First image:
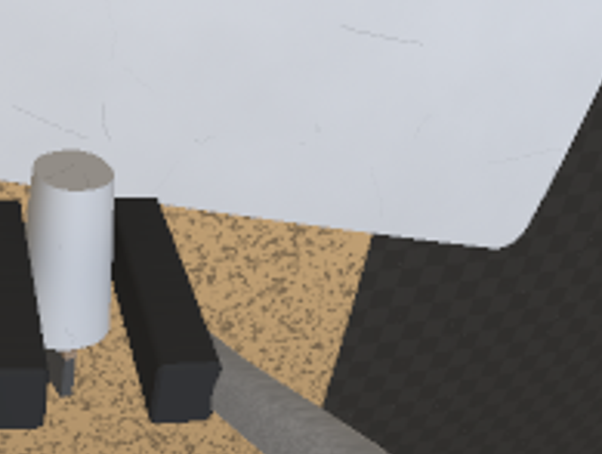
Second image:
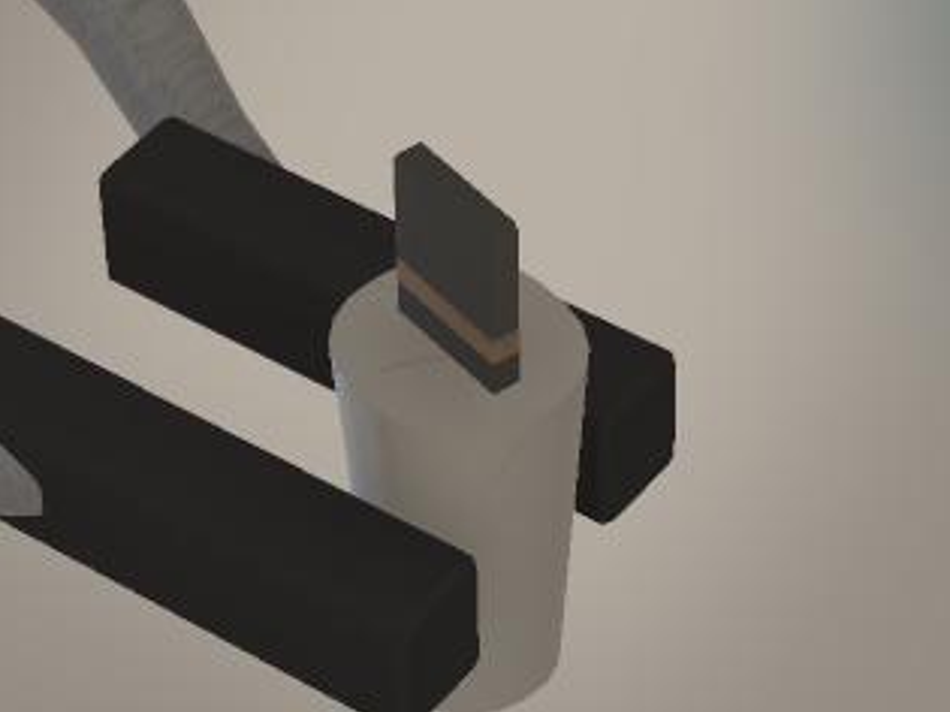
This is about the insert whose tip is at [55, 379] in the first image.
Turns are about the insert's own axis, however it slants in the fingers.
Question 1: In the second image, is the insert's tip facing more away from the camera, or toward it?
toward

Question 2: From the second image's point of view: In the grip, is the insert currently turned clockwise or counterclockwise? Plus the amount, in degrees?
clockwise, 17 degrees

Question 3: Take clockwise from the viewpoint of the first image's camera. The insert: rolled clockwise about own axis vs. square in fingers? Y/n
no

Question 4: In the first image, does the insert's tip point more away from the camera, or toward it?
away
